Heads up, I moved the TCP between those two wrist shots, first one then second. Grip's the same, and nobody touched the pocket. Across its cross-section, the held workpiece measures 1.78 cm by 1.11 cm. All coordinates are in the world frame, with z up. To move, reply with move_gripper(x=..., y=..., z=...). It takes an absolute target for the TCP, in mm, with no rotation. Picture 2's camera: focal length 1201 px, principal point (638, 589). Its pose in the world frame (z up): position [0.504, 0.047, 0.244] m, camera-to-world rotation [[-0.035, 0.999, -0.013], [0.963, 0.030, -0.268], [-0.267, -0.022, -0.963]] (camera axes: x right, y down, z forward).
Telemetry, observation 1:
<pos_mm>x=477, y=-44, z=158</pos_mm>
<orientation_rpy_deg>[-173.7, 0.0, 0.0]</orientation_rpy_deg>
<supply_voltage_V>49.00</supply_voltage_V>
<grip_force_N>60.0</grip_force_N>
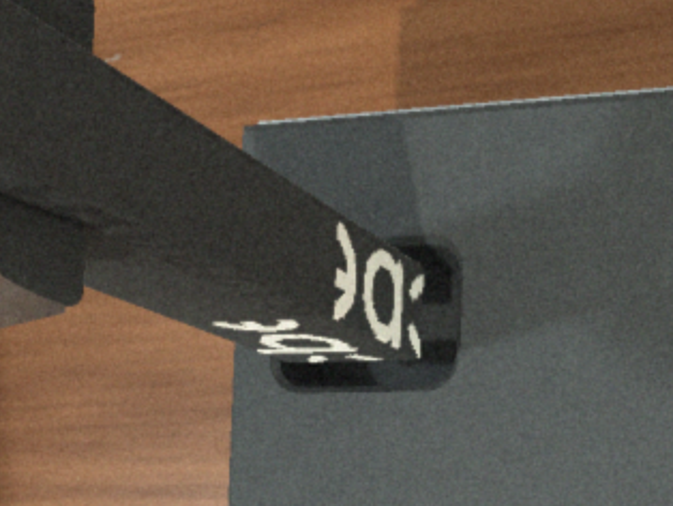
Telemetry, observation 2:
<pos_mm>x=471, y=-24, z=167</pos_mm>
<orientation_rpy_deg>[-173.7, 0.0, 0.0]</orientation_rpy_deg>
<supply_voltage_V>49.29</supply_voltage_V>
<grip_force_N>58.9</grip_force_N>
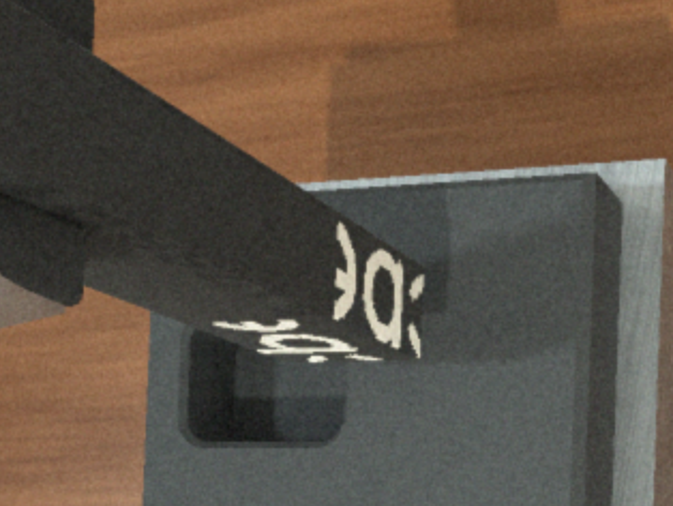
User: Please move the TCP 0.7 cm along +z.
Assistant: move_gripper(x=471, y=-24, z=174)
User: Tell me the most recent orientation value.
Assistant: [-173.7, 0.0, 0.0]
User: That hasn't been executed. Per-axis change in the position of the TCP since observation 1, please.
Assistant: x=-6, y=20, z=9
